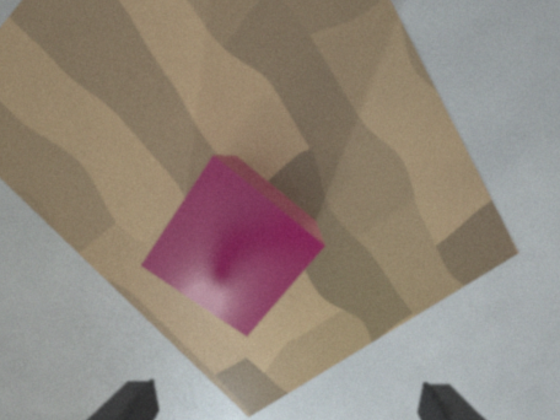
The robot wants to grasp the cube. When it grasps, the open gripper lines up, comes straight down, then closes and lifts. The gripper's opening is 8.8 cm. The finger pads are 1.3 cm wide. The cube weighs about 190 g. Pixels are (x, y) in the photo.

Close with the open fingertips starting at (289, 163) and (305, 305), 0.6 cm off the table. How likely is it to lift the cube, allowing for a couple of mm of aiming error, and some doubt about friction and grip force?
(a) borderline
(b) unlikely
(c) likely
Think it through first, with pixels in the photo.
Way in: clear.
The fingers overlap it by 5.4 cm from their tips.
They meet a corner or a slope.
That's too steep for friction to hold.
Answer: b
